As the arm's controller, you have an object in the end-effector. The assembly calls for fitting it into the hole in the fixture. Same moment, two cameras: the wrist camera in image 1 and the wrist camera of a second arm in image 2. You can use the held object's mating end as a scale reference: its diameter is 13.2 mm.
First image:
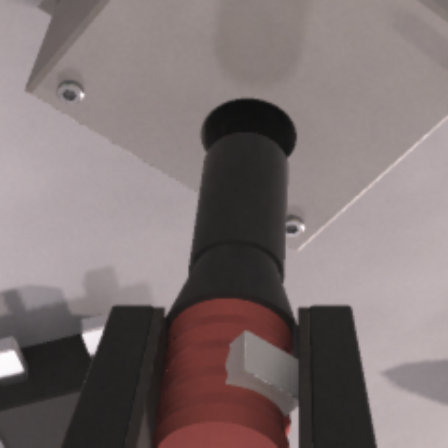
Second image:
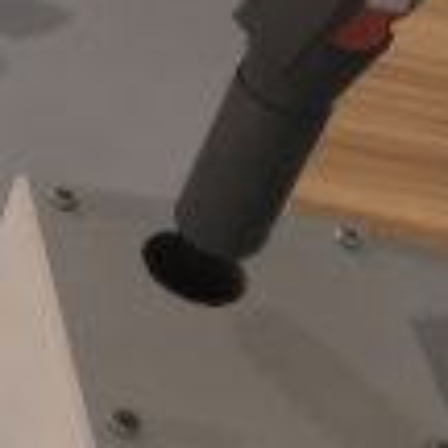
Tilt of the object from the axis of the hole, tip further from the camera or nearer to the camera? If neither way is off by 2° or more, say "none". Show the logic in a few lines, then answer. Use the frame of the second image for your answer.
Tip at (218, 228)
20 mm back along its center line: (275, 109)
If it were straight, that would be at (273, 108)
The difference has a component of 0.4 px further from the camera
At about 3.98 px/mm, that's 0.4 / 3.98 = 0.1 mm
Its tail end leans asin(0.1 / 20) = 0° that way
Answer: none
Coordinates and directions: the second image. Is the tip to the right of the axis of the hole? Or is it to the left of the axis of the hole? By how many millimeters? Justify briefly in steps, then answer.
Tip at (218, 228), hole at (195, 267)
Gap along the axis ≈ 7.6 mm
Pushed straight in, it lands at (198, 270)
Its miss has a component of 4.4 px to the right
Scale that way ≈ 7.28 px/mm
Offset = 4.4 / 7.28 = 0.6 mm
Answer: 0.6 mm right
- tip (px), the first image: (246, 164)
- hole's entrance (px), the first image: (248, 136)
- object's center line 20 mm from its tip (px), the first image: (237, 257)
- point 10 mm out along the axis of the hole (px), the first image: (245, 177)
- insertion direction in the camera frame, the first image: [0.01, -0.52, 0.85]
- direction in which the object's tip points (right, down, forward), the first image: [0.02, -0.51, 0.86]
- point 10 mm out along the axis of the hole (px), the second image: (220, 211)
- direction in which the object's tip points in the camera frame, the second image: [-0.35, 0.67, 0.65]
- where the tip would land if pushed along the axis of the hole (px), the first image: (248, 133)
